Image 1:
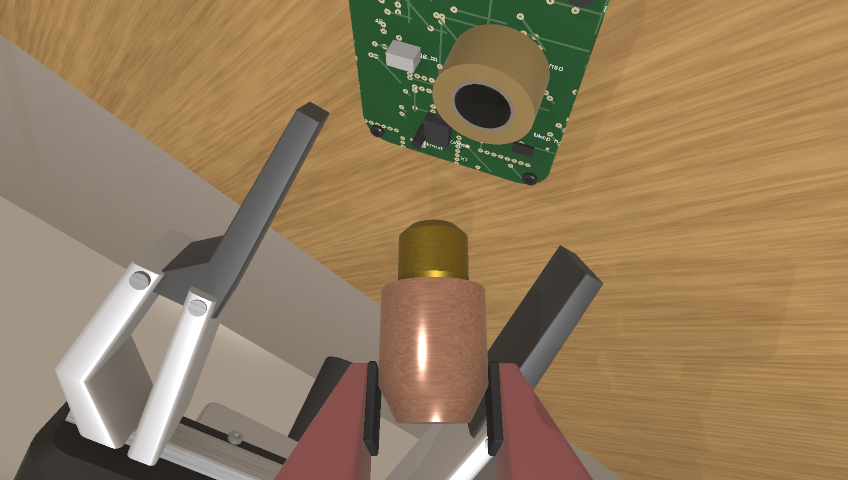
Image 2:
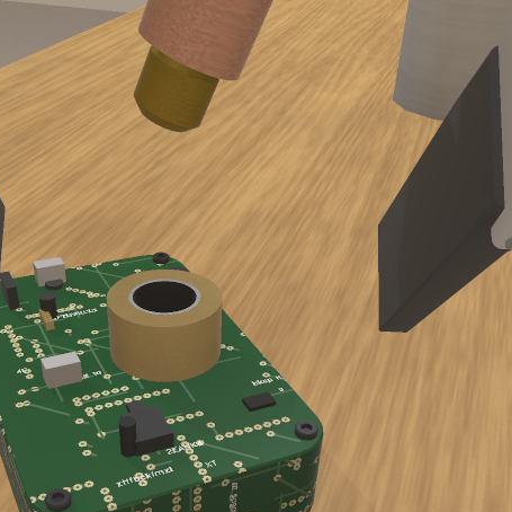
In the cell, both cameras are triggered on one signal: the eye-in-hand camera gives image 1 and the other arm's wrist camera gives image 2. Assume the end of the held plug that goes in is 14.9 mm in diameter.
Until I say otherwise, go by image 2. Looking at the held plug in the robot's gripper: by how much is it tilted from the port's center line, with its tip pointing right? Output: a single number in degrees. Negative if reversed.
-23
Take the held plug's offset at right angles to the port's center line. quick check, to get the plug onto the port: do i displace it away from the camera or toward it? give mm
toward the camera, 3 mm
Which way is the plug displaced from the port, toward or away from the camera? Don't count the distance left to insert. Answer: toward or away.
away
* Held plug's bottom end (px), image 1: (433, 228)
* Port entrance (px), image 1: (482, 107)
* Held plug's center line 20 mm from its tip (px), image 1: (433, 319)
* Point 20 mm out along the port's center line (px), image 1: (456, 165)
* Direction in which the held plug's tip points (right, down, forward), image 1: [0.00, -0.94, 0.35]
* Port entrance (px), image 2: (164, 296)
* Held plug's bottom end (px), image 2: (163, 119)
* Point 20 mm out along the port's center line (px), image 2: (163, 216)
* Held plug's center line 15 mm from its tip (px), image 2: (191, 47)
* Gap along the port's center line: 40 mm
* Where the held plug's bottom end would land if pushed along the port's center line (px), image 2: (166, 289)
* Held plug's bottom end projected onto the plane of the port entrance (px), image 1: (489, 100)
